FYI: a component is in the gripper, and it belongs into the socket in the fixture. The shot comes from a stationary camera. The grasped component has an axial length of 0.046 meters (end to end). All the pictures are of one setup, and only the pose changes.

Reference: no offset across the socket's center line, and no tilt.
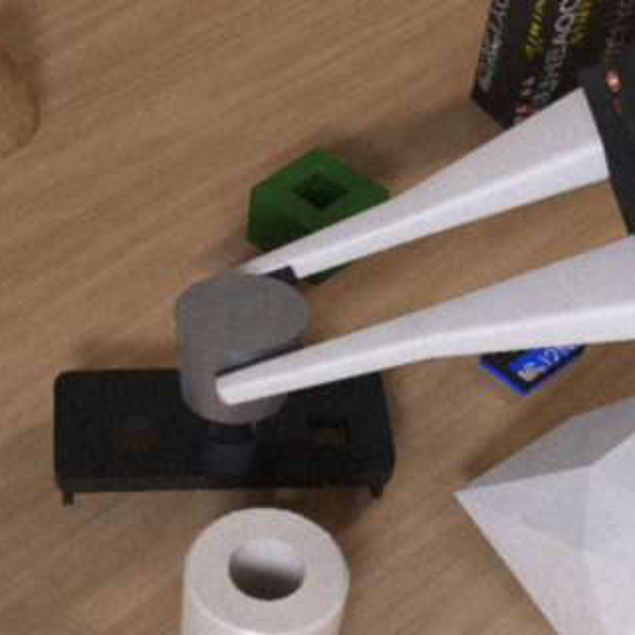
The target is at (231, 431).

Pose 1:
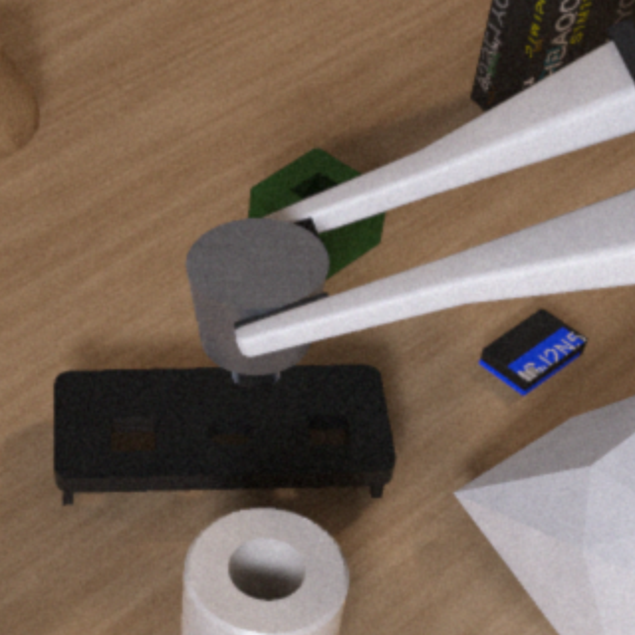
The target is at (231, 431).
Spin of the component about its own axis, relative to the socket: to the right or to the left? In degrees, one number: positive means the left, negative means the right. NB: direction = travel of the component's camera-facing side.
5
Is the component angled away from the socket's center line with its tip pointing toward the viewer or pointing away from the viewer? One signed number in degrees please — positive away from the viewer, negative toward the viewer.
8
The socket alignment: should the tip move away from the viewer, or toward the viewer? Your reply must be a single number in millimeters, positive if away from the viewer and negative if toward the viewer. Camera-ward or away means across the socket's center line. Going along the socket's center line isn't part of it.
-2.8
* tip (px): (255, 375)
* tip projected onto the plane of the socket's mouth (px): (250, 425)
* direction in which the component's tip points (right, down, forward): [0.07, 0.48, 0.88]

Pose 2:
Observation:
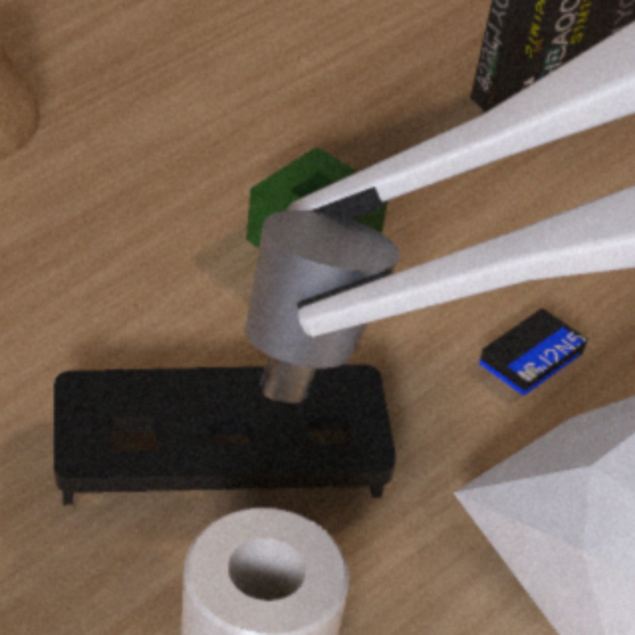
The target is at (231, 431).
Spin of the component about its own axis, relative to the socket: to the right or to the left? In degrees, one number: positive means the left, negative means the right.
1
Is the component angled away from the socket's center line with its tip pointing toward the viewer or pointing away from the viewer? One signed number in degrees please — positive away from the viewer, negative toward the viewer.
-15
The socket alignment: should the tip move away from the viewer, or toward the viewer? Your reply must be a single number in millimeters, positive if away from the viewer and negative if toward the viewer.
5.6
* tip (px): (282, 392)
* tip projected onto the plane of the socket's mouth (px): (275, 450)
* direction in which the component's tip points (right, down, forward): [-0.20, 0.74, 0.64]

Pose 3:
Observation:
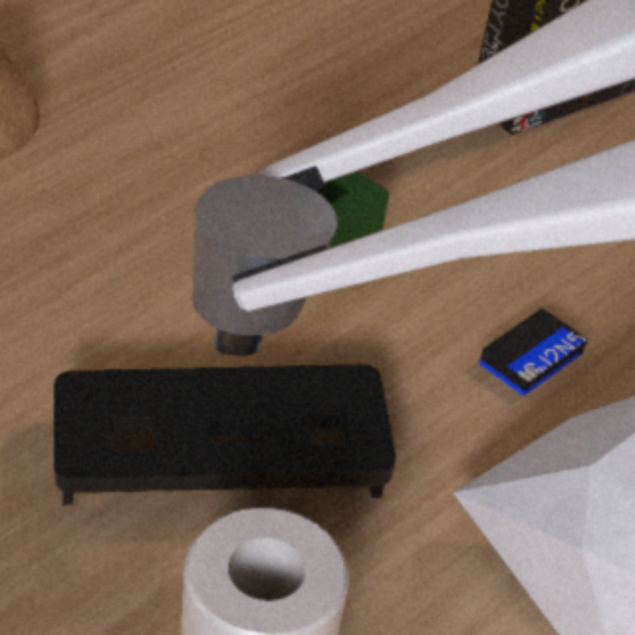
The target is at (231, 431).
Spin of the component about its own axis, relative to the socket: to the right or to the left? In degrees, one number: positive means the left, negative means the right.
-2
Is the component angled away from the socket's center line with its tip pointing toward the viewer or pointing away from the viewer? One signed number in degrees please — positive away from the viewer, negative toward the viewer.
2
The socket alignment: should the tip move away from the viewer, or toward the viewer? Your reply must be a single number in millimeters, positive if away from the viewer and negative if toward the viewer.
-6.8
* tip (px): (236, 344)
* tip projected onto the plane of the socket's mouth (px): (230, 413)
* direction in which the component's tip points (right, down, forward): [-0.10, 0.55, 0.83]

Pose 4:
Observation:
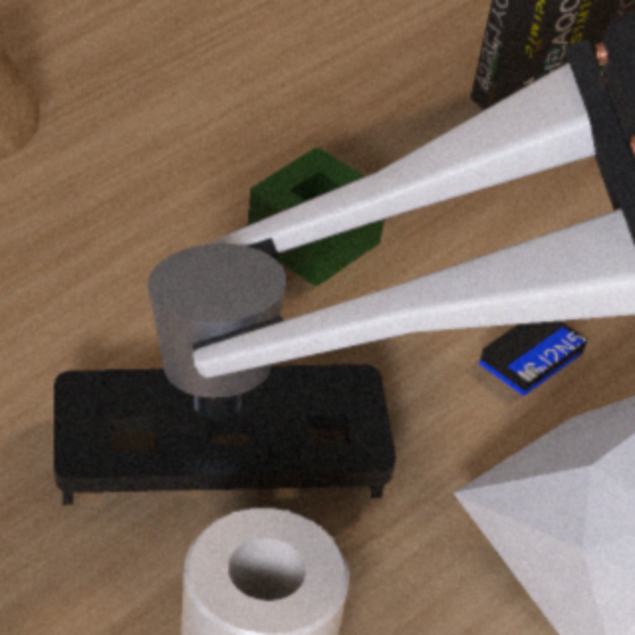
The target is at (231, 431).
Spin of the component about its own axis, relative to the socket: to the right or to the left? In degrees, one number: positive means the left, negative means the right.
0
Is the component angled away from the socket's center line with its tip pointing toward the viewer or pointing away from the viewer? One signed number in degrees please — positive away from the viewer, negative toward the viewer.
0
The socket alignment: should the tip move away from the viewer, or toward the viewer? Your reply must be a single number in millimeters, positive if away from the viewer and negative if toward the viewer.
-0.3
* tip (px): (218, 405)
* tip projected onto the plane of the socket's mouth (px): (216, 429)
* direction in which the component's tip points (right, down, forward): [0.06, 0.58, 0.81]

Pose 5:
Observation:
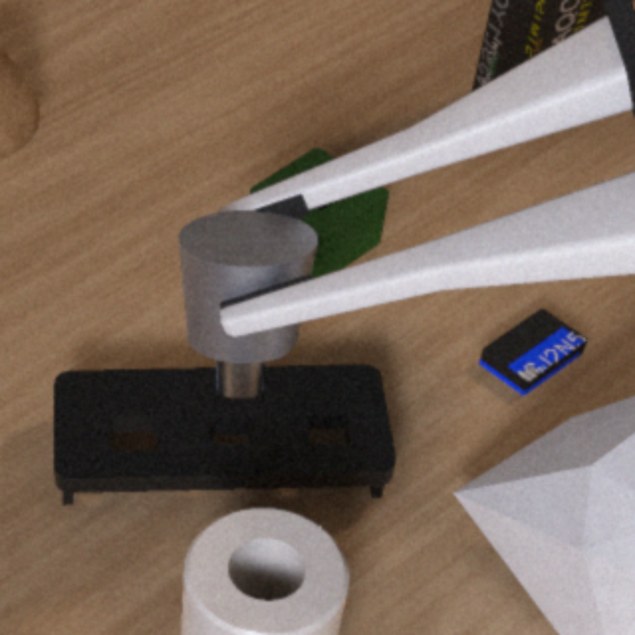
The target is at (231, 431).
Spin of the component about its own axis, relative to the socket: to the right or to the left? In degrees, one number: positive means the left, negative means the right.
2
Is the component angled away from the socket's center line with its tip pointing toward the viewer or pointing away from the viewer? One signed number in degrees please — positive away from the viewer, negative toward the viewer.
-12
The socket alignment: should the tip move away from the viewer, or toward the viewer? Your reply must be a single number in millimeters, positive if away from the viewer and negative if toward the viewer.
1.0
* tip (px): (239, 388)
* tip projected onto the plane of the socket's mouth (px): (235, 434)
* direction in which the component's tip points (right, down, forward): [0.01, 0.74, 0.67]
